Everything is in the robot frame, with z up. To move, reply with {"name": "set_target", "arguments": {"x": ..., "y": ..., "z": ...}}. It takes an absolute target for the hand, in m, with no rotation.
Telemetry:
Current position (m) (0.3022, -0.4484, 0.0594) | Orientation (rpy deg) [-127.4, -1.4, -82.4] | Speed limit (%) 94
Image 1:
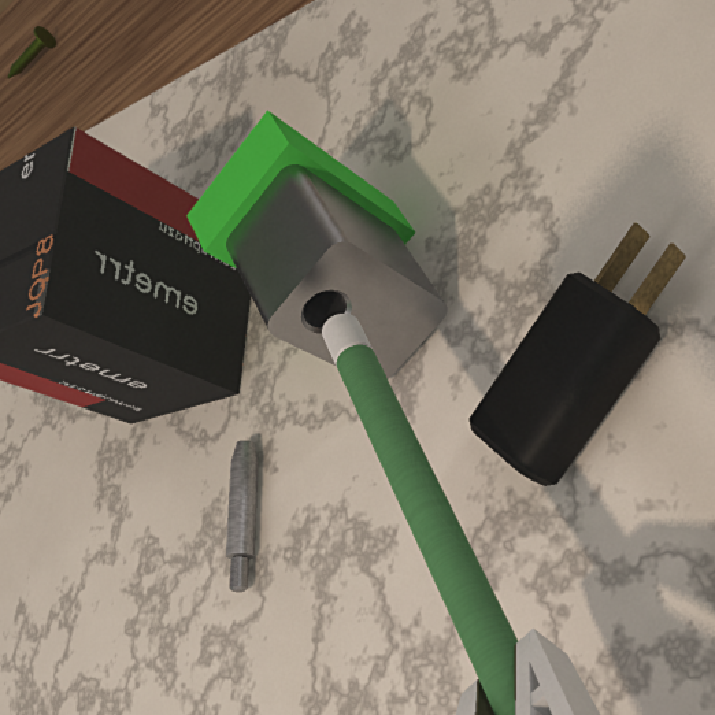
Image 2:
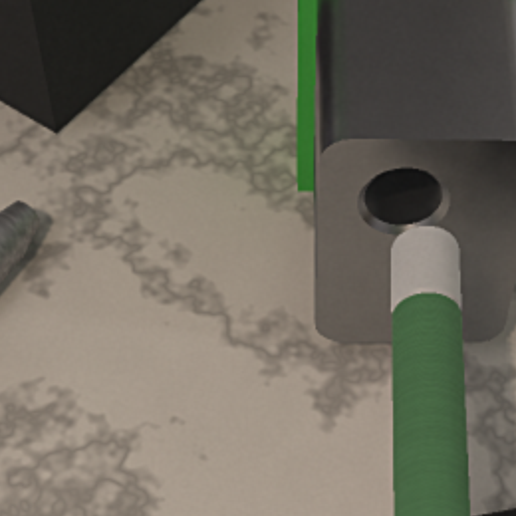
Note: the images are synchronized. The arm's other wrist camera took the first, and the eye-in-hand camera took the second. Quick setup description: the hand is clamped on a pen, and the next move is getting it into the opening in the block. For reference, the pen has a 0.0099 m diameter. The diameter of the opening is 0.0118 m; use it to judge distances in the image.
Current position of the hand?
(0.3022, -0.4484, 0.0594)
